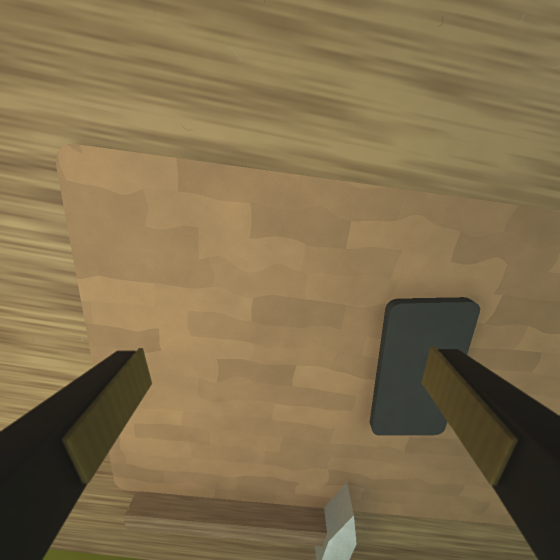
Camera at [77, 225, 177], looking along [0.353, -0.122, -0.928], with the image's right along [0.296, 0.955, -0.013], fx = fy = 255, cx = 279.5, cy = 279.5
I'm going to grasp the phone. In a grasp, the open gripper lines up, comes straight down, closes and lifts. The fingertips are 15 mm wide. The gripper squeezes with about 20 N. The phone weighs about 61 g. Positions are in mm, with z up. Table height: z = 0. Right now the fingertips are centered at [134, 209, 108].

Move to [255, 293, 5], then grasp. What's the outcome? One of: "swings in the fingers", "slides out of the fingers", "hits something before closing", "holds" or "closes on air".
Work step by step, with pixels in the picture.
Open fingertips: [365, 369] and [478, 369]
Their height above the table: 5 mm
Way in: clear.
The fingers overlap it by 4 mm from their tips.
Width at the pads: 66 mm
Once gripped, the pads press on it head-on.
Weight: about 61 g
Center of mass: [417, 373], 5 mm horizontally from the middle of where it's gripped
The pads can hold that.
Answer: holds

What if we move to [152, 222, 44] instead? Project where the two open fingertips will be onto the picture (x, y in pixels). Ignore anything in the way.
[235, 311] and [395, 310]

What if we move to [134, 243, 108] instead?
[242, 341] and [535, 340]
